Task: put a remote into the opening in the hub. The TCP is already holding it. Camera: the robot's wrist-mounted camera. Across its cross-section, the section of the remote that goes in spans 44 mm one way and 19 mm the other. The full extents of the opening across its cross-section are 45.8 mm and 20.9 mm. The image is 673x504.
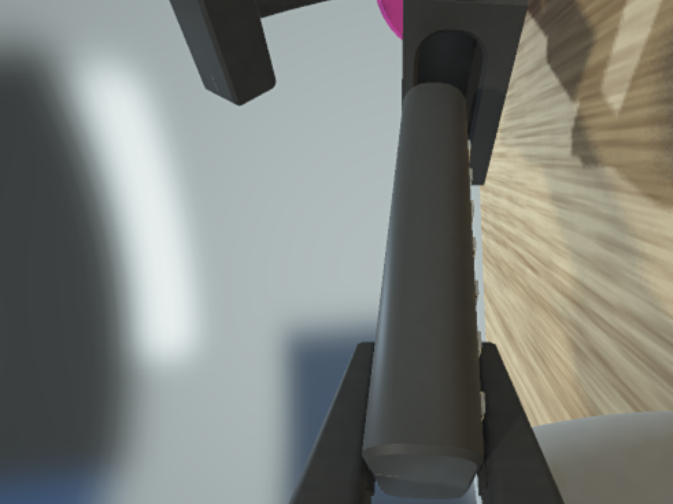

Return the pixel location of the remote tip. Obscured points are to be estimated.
[433, 147]
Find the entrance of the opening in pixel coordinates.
[446, 104]
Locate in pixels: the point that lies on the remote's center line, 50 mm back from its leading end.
[429, 267]
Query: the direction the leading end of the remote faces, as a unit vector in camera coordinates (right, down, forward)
[0.04, -0.81, 0.59]
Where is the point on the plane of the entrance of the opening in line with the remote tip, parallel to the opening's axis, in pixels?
[432, 109]
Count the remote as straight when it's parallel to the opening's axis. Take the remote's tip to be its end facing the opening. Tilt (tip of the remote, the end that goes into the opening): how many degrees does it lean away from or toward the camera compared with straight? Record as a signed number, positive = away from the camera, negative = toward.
2°
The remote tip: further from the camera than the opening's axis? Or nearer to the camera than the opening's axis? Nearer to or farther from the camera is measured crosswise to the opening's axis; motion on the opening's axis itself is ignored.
further
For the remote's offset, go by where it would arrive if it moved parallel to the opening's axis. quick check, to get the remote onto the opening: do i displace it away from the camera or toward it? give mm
toward the camera, 2 mm
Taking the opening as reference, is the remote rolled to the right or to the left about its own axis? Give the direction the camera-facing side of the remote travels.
left
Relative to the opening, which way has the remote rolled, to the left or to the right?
left
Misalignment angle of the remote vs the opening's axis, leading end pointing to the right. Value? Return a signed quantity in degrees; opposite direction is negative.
2
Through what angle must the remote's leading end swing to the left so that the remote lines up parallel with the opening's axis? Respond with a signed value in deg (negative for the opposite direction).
2
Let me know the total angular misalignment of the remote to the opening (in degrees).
3°
